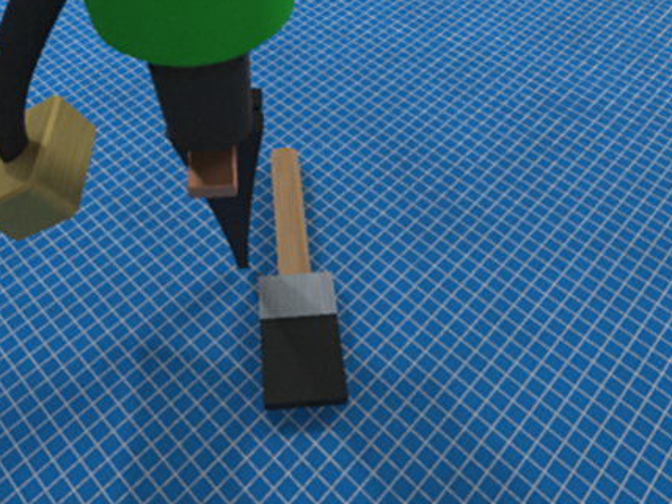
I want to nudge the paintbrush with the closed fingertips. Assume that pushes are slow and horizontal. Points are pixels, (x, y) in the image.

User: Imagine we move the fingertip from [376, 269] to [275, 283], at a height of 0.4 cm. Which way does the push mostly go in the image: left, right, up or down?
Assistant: left

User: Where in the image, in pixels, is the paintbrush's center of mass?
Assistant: [295, 281]

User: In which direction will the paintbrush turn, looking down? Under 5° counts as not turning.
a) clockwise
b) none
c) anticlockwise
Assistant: b
